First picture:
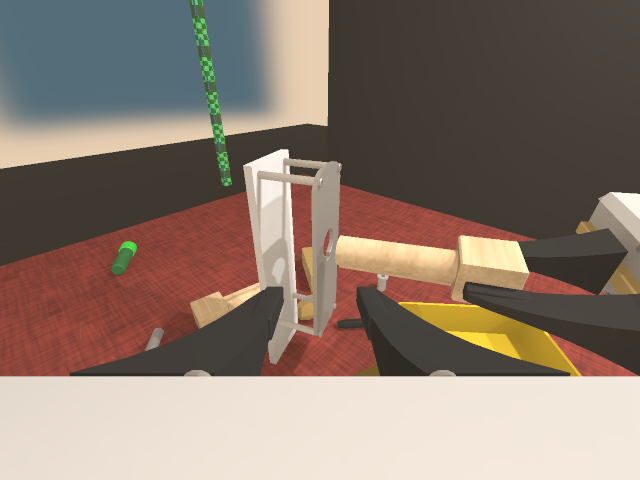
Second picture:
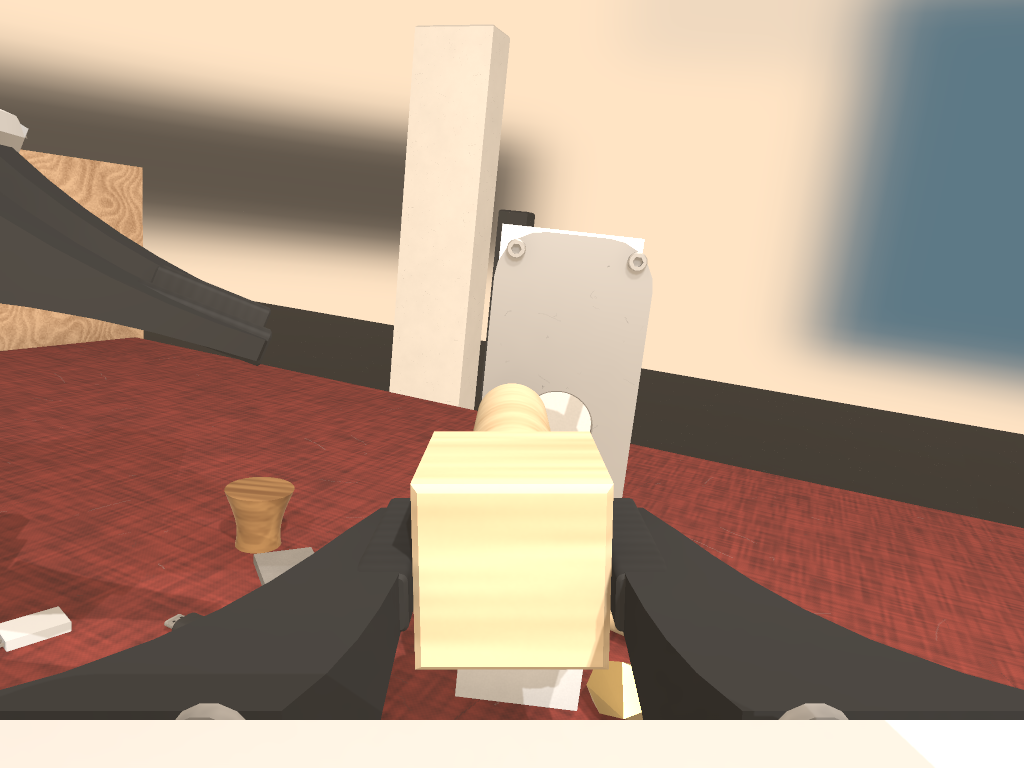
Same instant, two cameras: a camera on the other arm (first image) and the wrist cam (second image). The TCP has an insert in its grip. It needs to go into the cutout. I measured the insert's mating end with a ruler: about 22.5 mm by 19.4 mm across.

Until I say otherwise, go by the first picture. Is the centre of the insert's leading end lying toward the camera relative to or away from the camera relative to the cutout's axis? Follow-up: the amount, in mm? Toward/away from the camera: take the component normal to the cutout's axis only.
13.5 mm toward
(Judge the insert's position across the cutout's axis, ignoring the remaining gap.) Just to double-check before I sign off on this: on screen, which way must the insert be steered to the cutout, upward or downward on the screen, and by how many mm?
Upward, 3.3 mm
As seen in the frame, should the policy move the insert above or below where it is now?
Above
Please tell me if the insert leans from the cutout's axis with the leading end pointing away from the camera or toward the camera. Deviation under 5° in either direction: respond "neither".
neither
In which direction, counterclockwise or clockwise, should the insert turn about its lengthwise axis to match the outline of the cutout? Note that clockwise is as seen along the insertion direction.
Clockwise
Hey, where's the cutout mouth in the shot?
x=328, y=242
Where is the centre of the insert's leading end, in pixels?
x=339, y=250
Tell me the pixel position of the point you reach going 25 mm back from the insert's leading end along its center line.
x=377, y=255
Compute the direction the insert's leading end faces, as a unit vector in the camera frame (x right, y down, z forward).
[-0.94, -0.13, 0.31]
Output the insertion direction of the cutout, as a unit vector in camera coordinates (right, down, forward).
[-0.93, -0.18, 0.32]
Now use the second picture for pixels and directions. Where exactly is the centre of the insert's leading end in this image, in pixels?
x=512, y=417
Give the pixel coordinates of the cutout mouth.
x=556, y=426
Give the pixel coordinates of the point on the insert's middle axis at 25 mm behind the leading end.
x=512, y=440
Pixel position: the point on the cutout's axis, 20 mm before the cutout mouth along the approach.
x=557, y=446
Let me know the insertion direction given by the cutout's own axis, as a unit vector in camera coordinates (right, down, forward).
[0.04, -0.21, 0.98]
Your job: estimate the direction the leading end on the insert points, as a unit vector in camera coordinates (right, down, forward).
[0.00, -0.17, 0.98]
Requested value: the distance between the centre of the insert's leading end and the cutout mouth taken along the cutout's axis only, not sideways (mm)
12.3
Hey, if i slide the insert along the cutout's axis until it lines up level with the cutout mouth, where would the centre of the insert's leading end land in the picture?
x=513, y=407
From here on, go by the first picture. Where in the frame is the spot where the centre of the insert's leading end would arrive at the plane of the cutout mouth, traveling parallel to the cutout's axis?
x=322, y=246
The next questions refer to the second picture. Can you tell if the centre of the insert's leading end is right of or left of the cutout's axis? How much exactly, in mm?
12.6 mm left
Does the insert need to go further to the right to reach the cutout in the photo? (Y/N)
Y
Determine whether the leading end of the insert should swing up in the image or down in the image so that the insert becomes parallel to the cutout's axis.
Up
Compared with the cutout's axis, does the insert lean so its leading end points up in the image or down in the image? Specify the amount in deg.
2° down
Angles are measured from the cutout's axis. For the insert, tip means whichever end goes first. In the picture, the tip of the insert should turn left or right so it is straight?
right
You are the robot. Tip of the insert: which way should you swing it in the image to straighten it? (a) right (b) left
a
